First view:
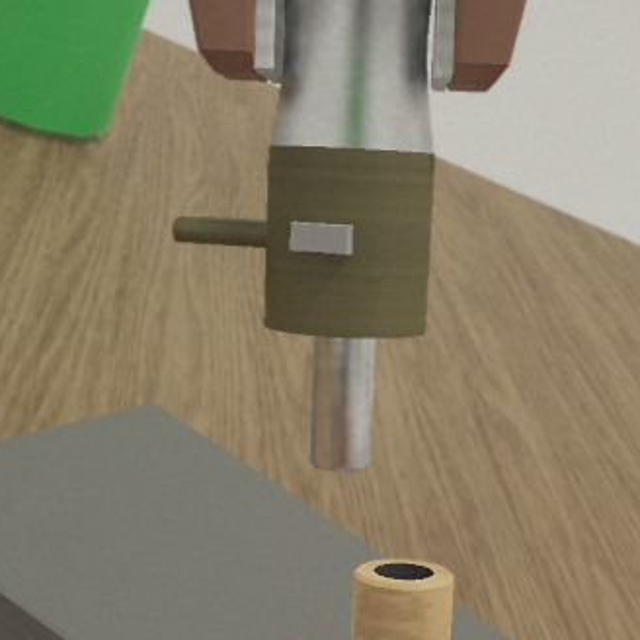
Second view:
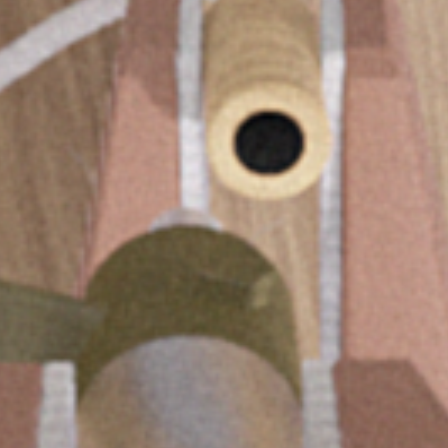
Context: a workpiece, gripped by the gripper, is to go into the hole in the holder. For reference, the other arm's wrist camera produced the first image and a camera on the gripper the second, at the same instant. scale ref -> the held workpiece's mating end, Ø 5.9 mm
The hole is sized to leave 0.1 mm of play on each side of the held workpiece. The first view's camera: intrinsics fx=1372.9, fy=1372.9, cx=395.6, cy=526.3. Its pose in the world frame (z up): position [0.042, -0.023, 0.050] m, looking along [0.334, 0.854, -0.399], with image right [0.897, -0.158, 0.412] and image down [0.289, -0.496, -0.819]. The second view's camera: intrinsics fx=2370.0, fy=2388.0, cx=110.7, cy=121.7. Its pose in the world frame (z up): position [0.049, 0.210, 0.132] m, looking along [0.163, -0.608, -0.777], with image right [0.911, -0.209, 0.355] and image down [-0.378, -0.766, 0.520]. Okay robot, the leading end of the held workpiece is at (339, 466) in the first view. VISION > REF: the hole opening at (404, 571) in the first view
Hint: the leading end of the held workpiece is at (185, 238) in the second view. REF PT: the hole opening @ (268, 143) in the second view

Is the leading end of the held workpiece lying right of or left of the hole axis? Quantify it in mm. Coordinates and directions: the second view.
7 mm left

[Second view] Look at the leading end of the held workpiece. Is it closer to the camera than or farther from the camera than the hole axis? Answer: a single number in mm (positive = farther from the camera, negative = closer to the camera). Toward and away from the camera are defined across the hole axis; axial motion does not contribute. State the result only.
3

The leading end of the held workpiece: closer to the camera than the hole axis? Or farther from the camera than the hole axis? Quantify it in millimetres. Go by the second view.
3 mm farther

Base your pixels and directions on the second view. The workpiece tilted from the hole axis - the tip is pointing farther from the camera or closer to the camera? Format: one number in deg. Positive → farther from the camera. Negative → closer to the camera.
0

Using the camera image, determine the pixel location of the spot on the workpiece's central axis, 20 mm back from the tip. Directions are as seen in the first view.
(348, 254)

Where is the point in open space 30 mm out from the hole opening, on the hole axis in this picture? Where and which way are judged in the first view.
(420, 267)

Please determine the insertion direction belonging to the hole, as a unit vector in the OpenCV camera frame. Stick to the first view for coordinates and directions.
[-0.05, 0.97, 0.25]

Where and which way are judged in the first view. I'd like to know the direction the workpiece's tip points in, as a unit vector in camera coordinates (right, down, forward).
[-0.05, 0.97, 0.25]

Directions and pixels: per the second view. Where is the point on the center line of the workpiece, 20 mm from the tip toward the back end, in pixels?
(187, 369)

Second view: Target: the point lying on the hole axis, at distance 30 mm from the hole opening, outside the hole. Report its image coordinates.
(286, 322)

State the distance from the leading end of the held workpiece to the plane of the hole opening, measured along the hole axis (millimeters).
11

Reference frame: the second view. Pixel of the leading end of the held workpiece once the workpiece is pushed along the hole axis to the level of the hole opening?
(184, 177)

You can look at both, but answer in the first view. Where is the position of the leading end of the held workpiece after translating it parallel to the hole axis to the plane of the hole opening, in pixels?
(335, 576)
